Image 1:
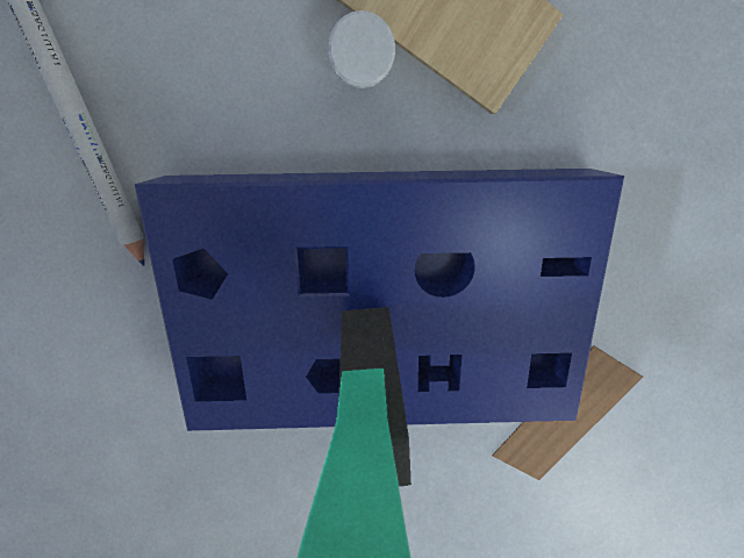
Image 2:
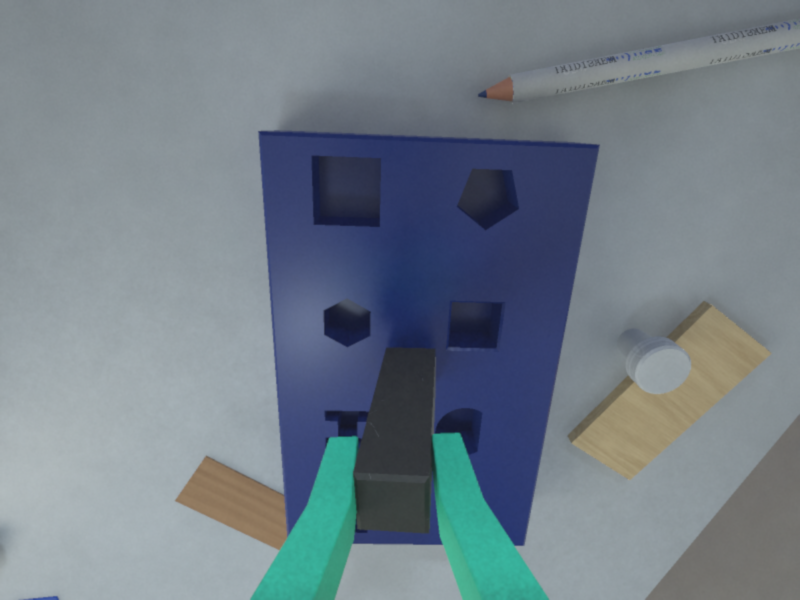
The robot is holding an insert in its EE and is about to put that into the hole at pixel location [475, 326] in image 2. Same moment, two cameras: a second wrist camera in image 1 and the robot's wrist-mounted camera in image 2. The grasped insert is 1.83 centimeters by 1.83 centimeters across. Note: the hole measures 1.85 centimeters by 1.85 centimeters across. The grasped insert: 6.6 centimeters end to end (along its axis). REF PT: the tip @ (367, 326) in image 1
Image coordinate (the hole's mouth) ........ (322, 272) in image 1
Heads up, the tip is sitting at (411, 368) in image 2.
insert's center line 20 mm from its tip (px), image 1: (369, 358)
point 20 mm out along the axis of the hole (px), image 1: (317, 292)
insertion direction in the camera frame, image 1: [-0.02, -0.36, 0.93]
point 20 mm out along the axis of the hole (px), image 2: (485, 352)
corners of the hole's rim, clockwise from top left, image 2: (452, 302), (502, 304), (497, 349), (448, 348)
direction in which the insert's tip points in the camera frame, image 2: [0.10, -0.37, 0.92]
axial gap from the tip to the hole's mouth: 2.1 mm
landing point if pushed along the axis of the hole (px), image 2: (411, 365)
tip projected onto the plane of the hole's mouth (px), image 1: (367, 324)
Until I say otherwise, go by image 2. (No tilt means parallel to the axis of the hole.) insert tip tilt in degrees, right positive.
6.6
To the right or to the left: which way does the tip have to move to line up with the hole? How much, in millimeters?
right, 26.7 mm
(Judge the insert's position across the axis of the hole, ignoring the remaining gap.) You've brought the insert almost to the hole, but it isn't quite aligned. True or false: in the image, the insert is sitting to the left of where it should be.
True
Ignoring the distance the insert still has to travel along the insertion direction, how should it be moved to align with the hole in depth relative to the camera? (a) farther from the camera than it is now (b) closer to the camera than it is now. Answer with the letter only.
b
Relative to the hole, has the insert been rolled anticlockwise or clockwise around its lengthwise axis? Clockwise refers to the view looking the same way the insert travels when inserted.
anticlockwise
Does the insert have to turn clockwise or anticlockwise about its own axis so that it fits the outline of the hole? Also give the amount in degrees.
clockwise, 3.7°
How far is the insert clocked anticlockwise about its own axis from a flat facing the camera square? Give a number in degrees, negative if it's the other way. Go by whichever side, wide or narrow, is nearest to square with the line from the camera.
+8.1
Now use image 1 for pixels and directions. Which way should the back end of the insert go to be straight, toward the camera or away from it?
Toward the camera, by 6.4°.
